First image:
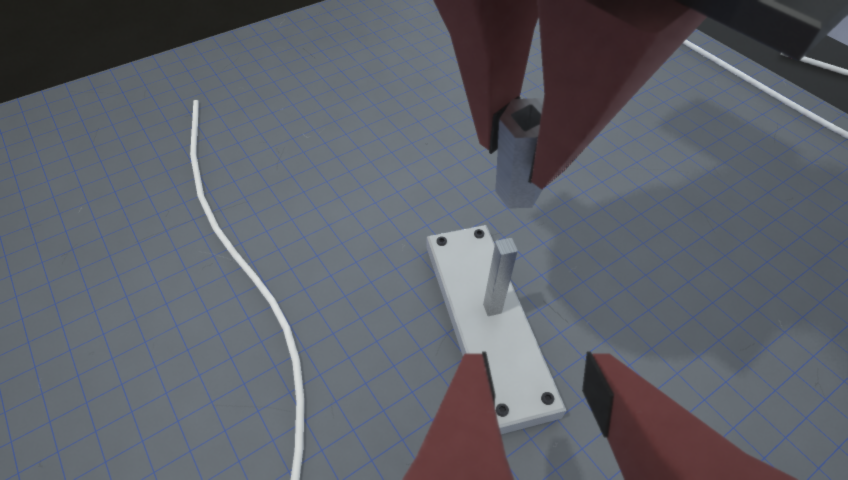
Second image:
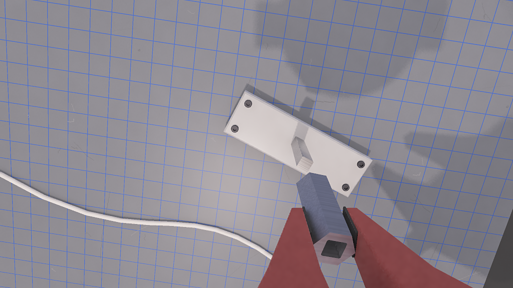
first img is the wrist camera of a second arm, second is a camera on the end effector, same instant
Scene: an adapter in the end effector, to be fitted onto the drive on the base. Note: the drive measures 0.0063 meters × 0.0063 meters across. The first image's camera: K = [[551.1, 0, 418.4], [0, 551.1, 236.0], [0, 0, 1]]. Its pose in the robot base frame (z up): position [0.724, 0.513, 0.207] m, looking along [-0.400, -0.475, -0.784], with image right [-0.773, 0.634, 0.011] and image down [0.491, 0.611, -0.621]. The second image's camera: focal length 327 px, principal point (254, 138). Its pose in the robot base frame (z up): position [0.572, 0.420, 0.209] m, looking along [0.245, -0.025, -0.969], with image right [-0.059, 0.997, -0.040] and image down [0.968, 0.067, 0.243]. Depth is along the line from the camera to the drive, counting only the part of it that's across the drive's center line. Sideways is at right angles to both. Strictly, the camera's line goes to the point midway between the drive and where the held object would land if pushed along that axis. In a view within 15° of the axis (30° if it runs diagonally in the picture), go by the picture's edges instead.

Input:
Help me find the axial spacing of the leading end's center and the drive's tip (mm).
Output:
28.4 mm

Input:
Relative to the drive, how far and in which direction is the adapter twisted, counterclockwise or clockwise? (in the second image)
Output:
It's twisted 14° counterclockwise.

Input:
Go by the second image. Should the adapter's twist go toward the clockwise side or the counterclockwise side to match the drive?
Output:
clockwise

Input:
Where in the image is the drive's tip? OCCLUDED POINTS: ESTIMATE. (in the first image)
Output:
(506, 246)

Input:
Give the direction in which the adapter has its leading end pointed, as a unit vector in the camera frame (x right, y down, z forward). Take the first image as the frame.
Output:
[0.09, 0.46, 0.88]

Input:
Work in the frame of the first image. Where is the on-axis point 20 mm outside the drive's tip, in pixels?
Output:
(514, 208)

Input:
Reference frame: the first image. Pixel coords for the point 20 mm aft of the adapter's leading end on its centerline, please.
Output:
(523, 153)

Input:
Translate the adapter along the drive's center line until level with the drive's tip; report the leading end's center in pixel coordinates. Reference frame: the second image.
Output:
(305, 164)

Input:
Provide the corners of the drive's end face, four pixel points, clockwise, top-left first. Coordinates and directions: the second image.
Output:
(302, 156), (313, 161), (307, 172), (296, 166)

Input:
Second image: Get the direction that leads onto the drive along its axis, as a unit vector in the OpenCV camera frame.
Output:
[0.04, -0.24, 0.97]

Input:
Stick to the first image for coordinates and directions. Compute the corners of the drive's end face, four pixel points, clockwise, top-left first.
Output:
(495, 240), (511, 237), (518, 251), (501, 254)

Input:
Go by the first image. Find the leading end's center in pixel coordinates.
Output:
(518, 191)

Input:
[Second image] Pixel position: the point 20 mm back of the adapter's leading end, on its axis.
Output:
(323, 217)

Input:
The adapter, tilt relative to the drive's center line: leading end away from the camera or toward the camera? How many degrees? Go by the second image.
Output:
Toward, 12°

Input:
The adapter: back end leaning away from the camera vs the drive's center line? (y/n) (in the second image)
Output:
Yes

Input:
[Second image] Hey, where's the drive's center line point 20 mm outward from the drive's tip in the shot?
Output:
(310, 178)

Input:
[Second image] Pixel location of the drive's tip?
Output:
(305, 164)

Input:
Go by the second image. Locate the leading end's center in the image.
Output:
(312, 186)

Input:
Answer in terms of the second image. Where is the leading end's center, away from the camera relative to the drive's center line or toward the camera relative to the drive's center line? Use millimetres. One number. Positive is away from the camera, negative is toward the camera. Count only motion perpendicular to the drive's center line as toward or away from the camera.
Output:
0.1

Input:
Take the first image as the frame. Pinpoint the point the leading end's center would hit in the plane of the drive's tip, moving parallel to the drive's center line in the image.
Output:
(506, 246)
